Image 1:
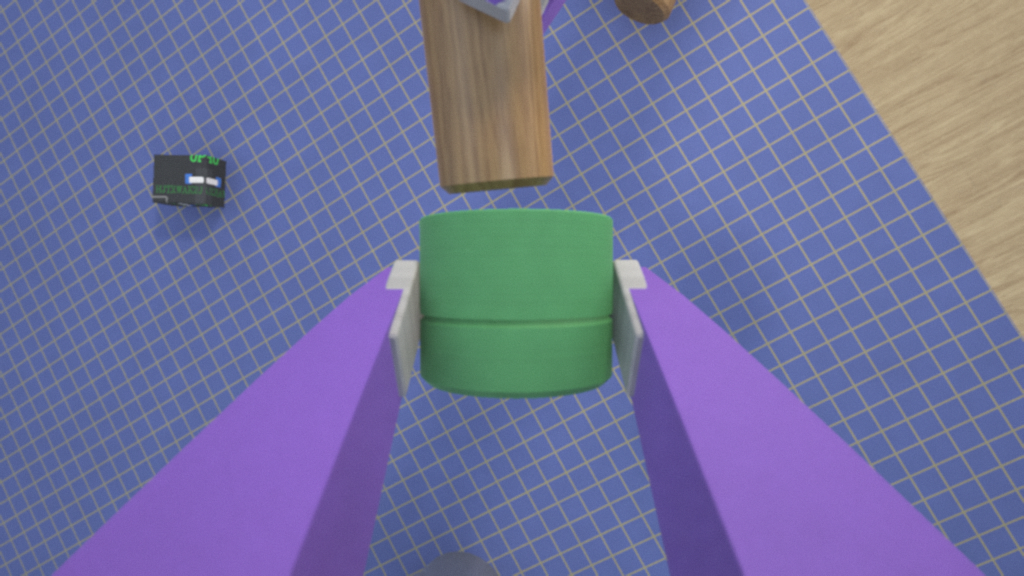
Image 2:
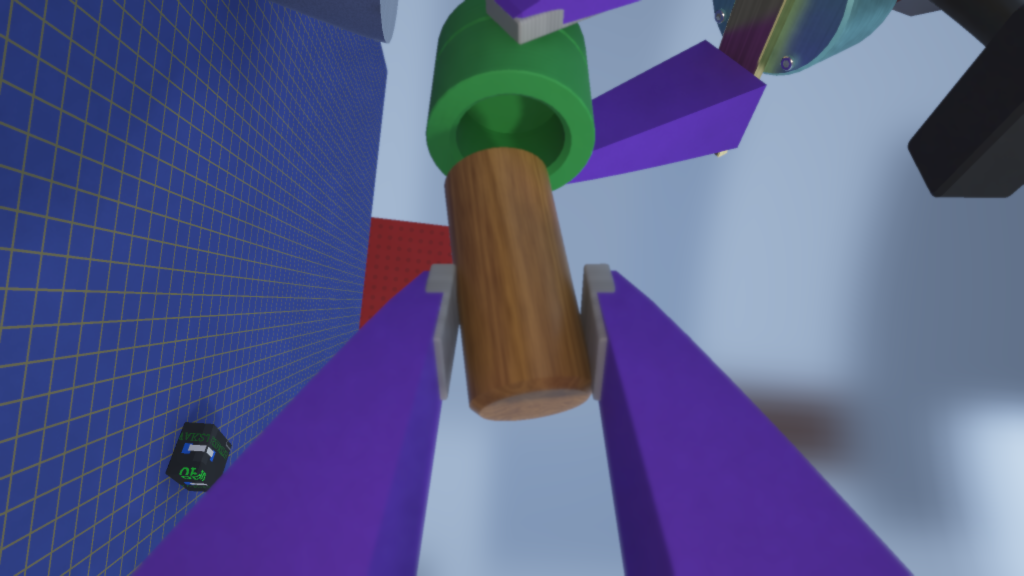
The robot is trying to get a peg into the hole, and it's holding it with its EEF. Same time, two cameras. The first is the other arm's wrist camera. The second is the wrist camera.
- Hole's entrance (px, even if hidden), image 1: [515, 220]
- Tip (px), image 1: [497, 189]
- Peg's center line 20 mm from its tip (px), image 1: [489, 106]
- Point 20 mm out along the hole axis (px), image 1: [515, 136]
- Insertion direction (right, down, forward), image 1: [0.00, 1.00, 0.03]
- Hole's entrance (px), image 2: [510, 144]
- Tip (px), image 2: [495, 178]
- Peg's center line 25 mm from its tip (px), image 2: [508, 256]
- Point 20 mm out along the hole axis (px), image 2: [509, 200]
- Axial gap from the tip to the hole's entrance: 8.0 mm
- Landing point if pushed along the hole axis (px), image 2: [496, 156]
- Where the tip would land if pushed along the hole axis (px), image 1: [497, 222]
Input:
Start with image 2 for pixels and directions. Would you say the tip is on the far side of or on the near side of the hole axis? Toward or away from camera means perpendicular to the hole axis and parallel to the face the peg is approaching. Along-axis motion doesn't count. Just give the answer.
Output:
Far side
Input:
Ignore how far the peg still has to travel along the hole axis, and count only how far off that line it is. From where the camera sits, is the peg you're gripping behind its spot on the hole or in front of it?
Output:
Behind
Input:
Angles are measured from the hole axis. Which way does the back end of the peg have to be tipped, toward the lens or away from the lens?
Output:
Toward the lens
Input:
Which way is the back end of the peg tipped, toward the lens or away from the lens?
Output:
Away from the lens
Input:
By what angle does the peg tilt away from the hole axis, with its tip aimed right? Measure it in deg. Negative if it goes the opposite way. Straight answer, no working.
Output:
-9.1
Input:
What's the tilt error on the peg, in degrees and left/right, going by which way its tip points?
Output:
9.1° left
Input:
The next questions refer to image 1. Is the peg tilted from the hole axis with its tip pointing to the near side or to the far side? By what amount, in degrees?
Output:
Far side, 8.8°
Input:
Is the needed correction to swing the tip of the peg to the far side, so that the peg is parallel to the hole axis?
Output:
No
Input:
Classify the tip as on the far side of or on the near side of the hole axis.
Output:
Far side
